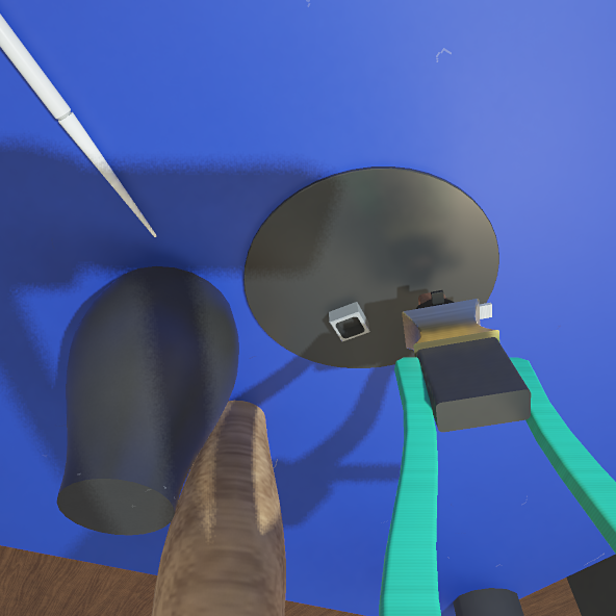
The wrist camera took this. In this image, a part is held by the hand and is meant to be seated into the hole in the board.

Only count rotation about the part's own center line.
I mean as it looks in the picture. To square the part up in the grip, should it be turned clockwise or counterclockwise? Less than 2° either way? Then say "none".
Clockwise
